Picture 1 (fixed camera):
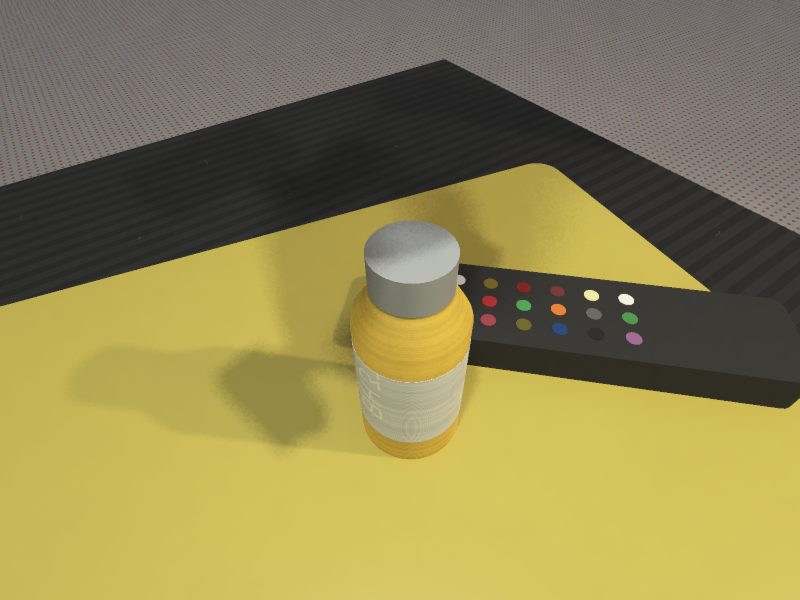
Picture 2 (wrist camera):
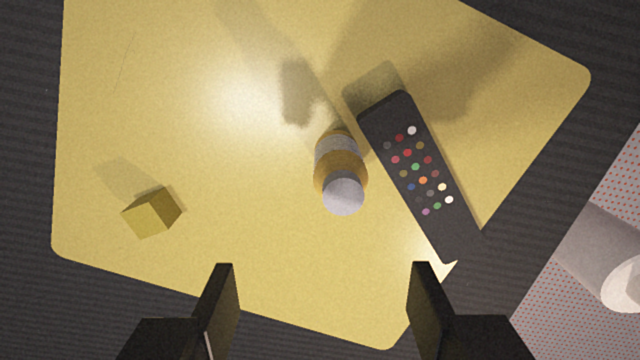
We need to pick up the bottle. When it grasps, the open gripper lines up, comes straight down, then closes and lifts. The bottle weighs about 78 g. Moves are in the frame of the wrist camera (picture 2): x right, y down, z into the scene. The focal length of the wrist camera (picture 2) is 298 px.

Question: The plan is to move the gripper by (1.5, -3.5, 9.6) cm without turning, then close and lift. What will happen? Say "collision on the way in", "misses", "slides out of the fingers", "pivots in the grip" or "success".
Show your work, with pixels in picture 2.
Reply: Open fingertips: (295, 192) and (390, 191)
Their height above the table: 7.5 cm
Way in: clear.
The fingers overlap it by 1.9 cm from their tips.
Width at the pads: 3.0 cm
Once gripped, the pads press on it about 30° from head-on.
Weight: about 78 g
Center of mass: (338, 167), 0.4 cm horizontally from the middle of where it's gripped
The pads can hold that.
Answer: success
